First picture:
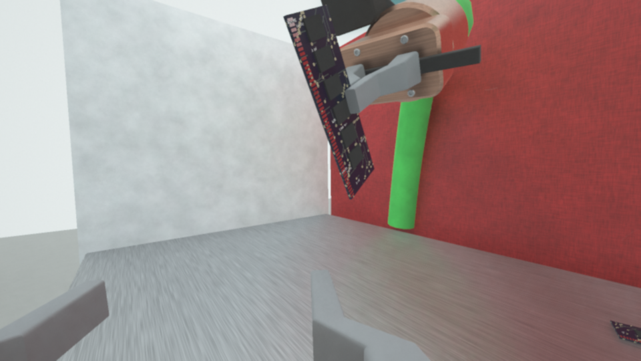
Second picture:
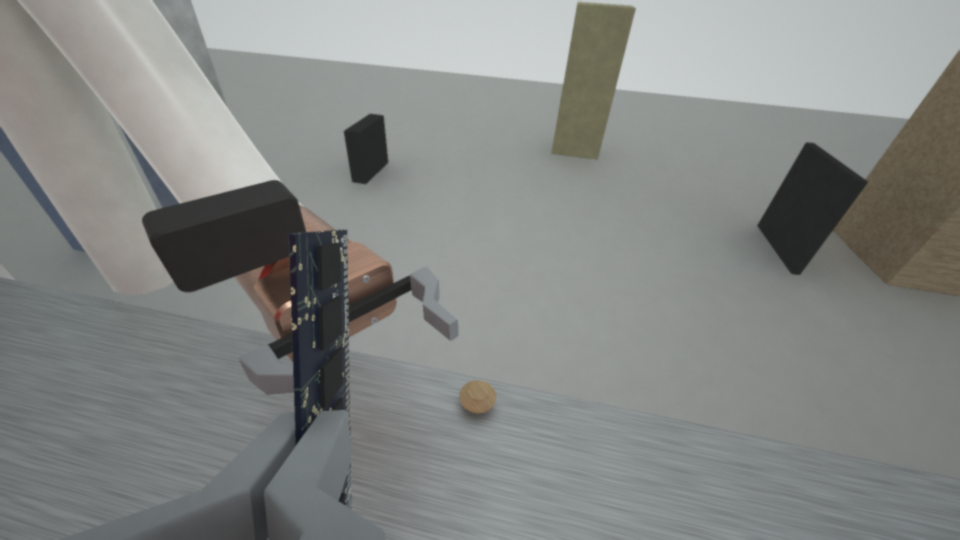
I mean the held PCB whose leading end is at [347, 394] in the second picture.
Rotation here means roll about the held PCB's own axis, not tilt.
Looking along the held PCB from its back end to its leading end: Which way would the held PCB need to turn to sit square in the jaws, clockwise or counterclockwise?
Counterclockwise

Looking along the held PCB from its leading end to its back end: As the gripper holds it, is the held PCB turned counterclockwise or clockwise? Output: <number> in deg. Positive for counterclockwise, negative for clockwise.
3

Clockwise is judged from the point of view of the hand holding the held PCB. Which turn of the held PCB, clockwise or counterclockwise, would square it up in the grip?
Counterclockwise
